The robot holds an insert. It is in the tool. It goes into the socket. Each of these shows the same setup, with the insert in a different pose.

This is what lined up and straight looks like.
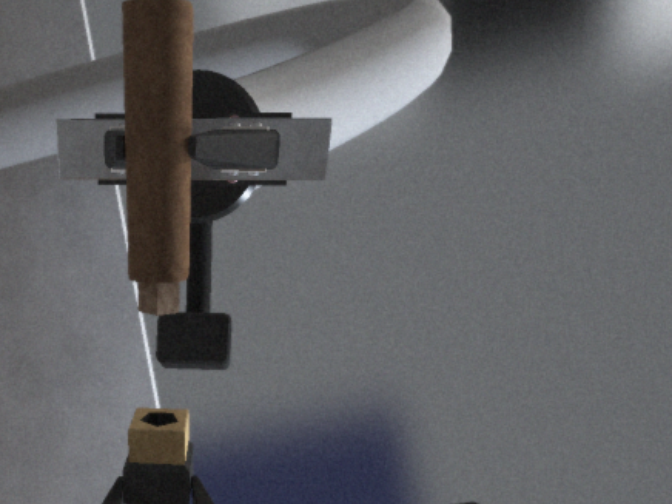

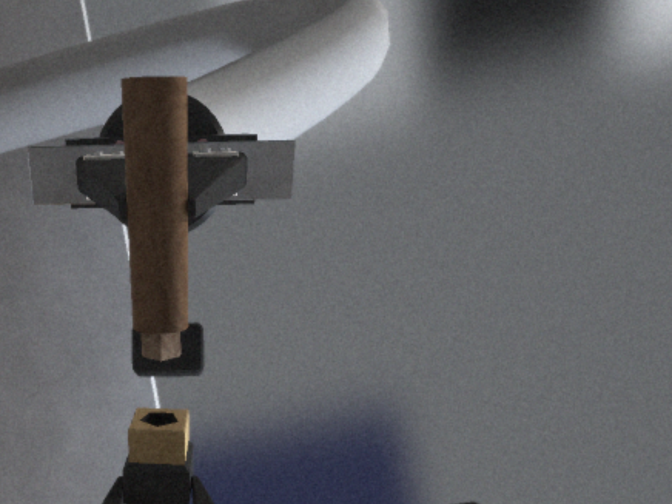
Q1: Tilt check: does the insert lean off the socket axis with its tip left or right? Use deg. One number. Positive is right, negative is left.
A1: +1
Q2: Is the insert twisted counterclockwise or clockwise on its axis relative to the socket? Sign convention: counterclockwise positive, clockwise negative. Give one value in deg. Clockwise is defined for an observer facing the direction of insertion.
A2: +6
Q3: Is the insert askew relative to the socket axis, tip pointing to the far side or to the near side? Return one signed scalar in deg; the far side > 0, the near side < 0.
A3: +2
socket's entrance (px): (159,418)
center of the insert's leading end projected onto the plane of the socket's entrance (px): (161,412)
